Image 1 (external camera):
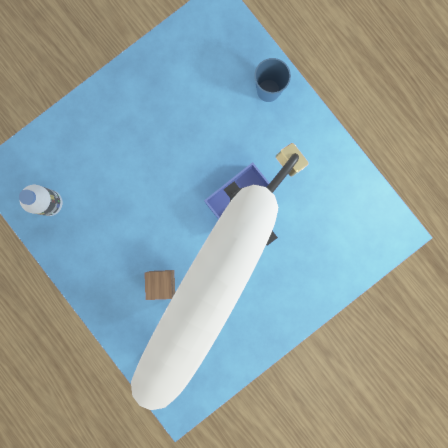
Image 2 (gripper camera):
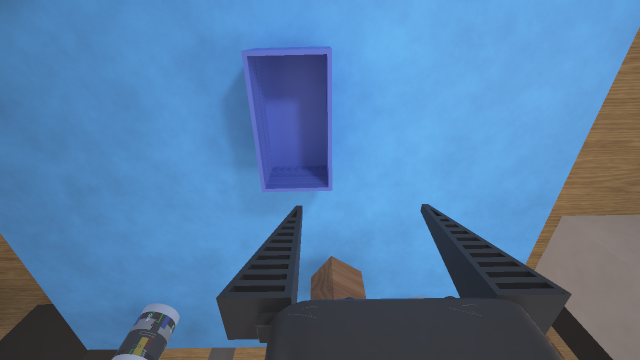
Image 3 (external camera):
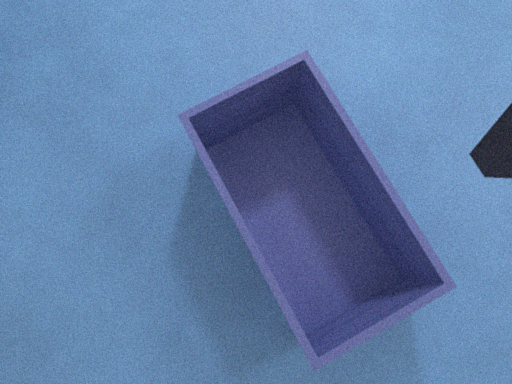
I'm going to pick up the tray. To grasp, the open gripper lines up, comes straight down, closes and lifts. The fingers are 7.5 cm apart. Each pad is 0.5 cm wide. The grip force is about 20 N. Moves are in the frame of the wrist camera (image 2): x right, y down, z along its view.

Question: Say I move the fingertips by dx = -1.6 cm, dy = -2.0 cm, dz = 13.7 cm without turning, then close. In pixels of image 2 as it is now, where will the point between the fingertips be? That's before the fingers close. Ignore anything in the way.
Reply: (329, 178)

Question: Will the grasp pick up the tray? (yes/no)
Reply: no

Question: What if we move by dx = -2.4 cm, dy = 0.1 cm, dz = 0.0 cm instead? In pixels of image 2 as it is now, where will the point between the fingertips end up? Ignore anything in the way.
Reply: (324, 210)
